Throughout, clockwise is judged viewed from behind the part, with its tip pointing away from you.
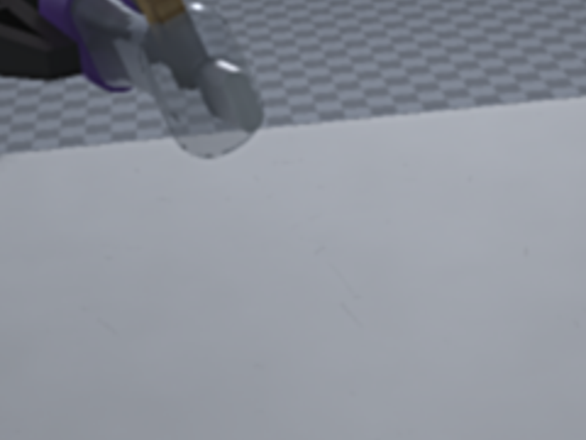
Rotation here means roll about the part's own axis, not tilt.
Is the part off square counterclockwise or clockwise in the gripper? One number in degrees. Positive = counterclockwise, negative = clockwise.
-17
